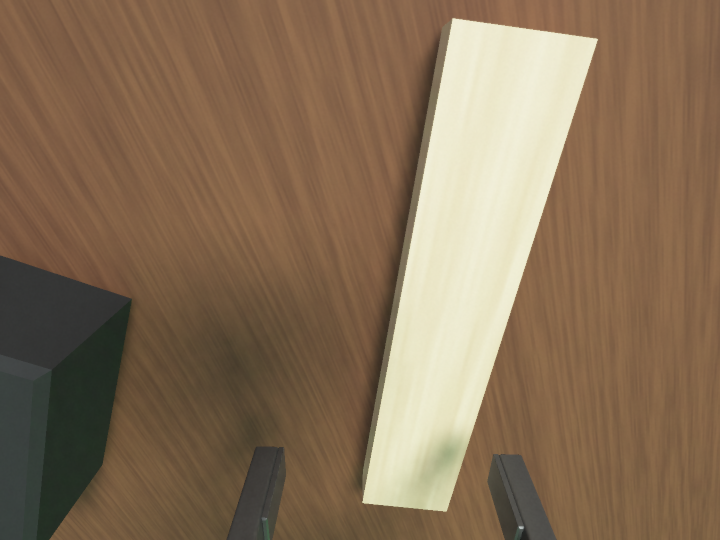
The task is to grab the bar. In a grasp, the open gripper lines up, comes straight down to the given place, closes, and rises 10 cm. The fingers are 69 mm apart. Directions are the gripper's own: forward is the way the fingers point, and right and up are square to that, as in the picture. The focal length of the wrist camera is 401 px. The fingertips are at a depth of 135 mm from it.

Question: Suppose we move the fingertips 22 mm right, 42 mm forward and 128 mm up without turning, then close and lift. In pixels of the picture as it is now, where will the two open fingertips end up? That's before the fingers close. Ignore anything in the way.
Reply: [362, 42] and [592, 47]

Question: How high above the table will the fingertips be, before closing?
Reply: 5 mm

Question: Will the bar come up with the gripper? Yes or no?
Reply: Yes

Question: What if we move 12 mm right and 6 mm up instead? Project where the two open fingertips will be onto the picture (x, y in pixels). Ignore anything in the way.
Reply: [320, 449] and [529, 455]

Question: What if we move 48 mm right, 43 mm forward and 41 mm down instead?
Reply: [406, 448] and [552, 453]

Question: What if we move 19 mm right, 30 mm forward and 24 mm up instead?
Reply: [346, 352] and [528, 357]

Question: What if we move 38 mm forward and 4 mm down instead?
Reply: [303, 391] and [464, 396]
